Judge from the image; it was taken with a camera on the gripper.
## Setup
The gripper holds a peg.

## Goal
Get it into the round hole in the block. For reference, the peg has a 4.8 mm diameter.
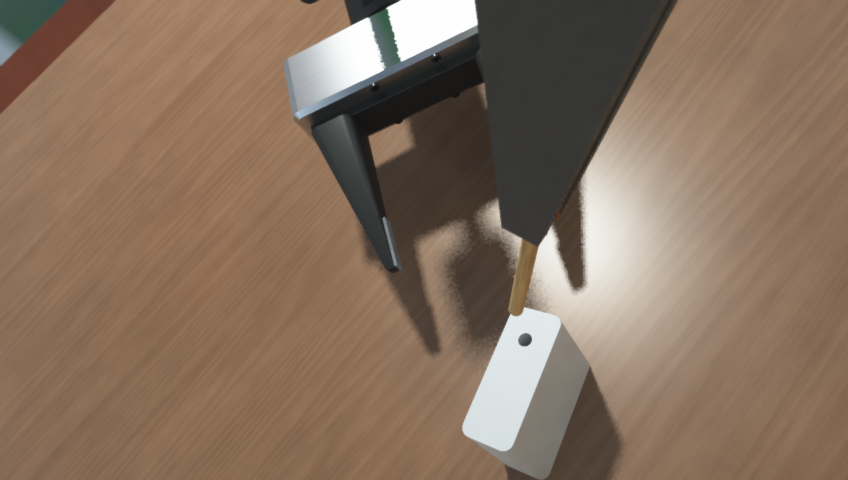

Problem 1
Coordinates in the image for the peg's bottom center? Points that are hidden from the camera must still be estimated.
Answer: [515, 310]

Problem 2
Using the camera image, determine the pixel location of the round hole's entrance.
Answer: [525, 339]

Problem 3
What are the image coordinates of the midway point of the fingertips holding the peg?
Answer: [535, 217]

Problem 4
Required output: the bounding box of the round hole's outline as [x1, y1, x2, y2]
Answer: [518, 333, 532, 346]

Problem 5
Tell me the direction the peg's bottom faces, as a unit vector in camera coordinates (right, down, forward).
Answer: [0.04, 0.51, 0.86]

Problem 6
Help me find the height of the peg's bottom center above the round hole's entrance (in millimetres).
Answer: 31.0

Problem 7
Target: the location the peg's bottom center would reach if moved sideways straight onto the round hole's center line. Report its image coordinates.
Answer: [495, 303]

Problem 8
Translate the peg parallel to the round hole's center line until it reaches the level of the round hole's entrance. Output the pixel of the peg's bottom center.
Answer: [544, 347]

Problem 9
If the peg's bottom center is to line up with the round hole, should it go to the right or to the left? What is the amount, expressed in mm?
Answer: 6.8 mm left

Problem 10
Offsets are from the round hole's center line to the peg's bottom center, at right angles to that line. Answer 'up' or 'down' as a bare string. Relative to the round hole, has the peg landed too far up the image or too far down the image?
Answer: down

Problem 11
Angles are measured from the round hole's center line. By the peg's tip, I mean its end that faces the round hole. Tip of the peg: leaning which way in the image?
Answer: Left
